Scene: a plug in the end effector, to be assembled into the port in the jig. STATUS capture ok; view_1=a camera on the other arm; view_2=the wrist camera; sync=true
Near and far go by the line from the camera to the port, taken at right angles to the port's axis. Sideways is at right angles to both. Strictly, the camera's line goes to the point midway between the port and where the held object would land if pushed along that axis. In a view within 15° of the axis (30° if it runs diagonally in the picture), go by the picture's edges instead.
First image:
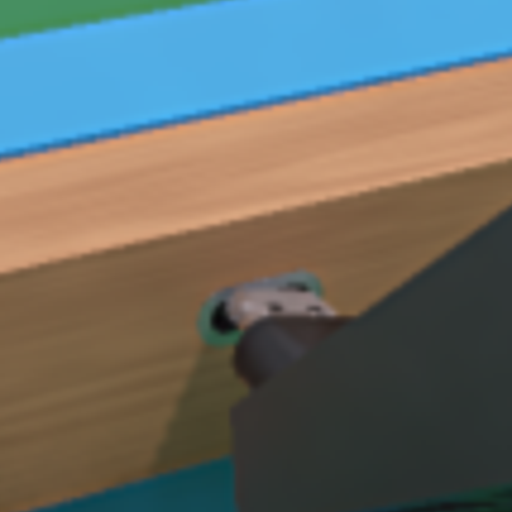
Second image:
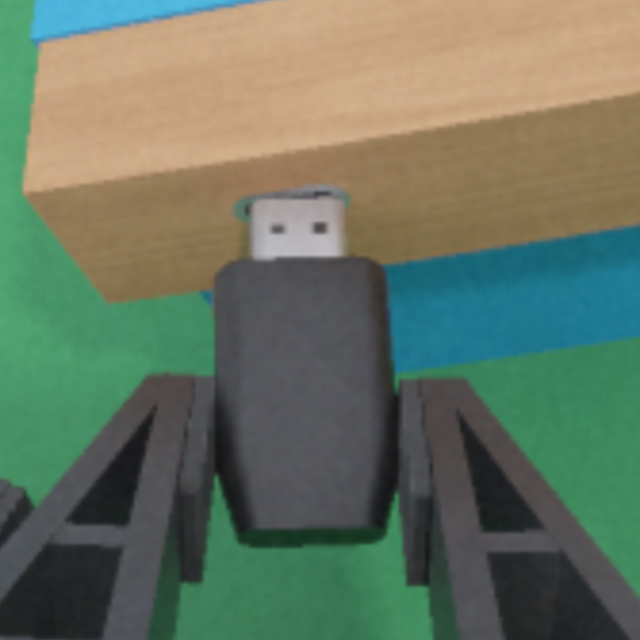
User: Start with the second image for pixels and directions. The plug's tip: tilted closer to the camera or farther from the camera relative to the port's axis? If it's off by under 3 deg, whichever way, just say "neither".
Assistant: neither
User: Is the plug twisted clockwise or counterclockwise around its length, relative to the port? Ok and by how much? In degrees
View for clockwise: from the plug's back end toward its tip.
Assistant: 16 deg clockwise
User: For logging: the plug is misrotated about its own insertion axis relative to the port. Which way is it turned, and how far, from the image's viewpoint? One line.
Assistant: clockwise 16 degrees
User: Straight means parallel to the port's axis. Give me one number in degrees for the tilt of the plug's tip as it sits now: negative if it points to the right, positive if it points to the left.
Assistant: +2°
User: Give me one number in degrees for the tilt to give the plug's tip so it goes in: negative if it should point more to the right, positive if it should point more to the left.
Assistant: -2°
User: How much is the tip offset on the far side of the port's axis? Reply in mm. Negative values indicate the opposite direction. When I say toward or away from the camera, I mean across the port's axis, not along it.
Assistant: -0.6
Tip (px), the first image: (270, 303)
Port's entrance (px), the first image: (260, 308)
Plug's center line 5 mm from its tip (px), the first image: (302, 333)
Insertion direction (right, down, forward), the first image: [-0.44, -0.34, 0.83]
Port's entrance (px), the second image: (291, 205)
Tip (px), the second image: (297, 203)
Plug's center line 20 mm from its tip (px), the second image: (305, 408)
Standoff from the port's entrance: 0.3 mm
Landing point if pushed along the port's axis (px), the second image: (297, 201)
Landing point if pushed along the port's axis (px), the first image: (268, 301)
